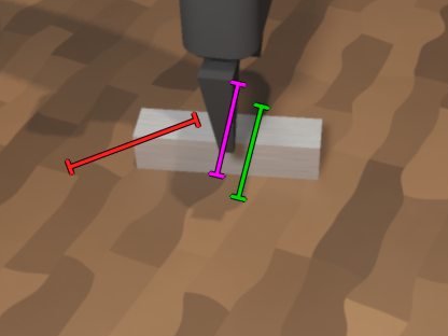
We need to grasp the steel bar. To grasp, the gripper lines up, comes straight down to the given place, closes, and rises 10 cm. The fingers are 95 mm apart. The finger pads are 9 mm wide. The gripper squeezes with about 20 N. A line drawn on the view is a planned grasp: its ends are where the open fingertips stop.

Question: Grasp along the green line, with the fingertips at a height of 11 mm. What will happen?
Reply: It's held firmly, and lifts cleanly.
